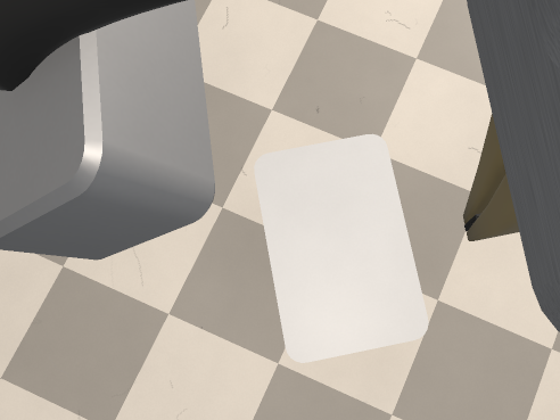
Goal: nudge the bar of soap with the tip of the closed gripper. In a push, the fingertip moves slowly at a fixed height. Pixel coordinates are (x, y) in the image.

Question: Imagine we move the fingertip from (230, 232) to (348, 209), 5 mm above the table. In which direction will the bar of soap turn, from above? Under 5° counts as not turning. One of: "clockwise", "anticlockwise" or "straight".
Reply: clockwise
